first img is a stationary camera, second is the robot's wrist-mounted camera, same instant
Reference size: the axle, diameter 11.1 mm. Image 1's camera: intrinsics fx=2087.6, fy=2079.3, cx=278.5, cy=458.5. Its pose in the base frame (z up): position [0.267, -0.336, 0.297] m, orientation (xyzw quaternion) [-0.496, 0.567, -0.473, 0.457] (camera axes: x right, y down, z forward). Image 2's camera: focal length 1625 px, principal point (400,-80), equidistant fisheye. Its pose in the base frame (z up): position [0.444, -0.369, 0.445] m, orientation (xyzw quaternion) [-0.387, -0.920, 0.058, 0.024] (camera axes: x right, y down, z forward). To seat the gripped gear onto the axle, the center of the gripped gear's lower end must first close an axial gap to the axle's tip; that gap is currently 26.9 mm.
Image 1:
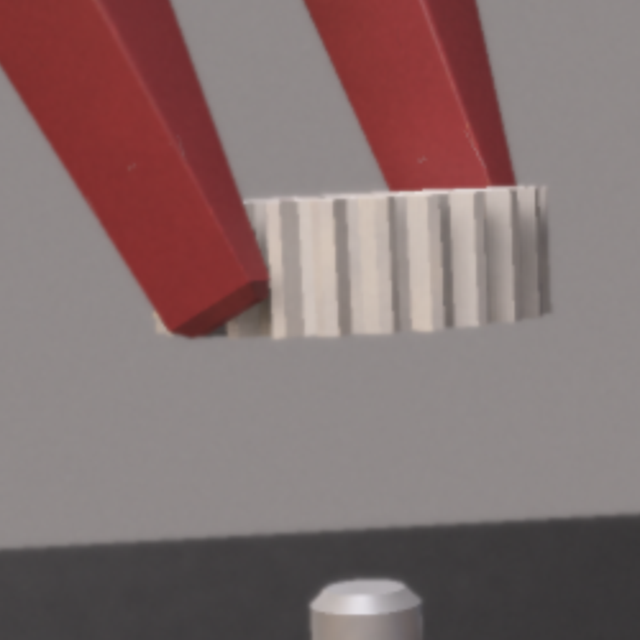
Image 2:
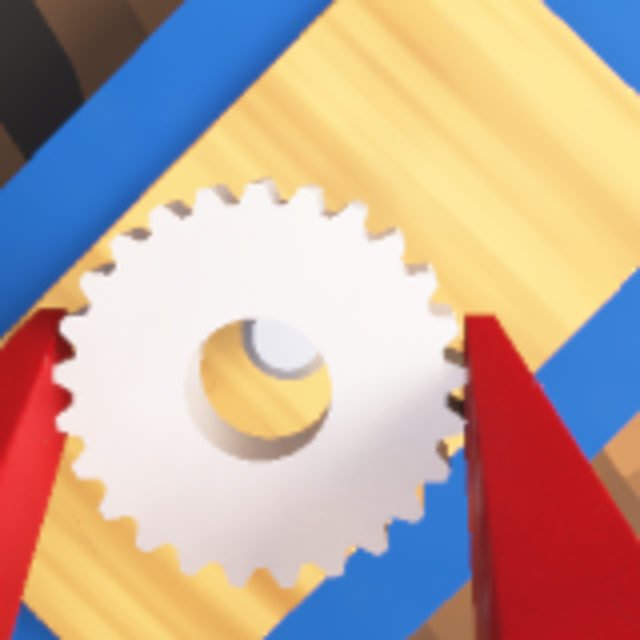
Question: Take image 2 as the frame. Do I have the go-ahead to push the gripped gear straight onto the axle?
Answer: Yes. It's lined up and straight, so guide it straight on.
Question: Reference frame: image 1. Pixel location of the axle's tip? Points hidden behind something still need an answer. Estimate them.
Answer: (364,587)
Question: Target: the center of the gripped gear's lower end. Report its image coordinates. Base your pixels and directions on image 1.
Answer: (352,320)
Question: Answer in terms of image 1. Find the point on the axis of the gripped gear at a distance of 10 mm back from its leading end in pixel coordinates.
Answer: (348,218)
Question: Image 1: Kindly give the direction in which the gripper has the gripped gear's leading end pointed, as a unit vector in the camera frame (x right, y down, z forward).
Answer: [0.05, 0.99, 0.14]
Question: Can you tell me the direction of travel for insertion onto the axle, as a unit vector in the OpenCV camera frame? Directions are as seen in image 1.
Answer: [0.05, 0.99, 0.14]
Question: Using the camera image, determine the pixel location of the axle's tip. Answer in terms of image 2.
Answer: (287,336)
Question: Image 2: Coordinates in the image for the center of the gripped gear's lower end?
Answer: (268,370)
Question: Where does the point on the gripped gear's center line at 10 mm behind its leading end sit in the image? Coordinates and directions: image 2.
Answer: (260,386)
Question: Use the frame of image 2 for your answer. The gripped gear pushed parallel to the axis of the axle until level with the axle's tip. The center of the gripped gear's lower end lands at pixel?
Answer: (287,336)
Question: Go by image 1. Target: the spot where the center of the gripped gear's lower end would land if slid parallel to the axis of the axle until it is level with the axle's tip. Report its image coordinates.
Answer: (364,587)
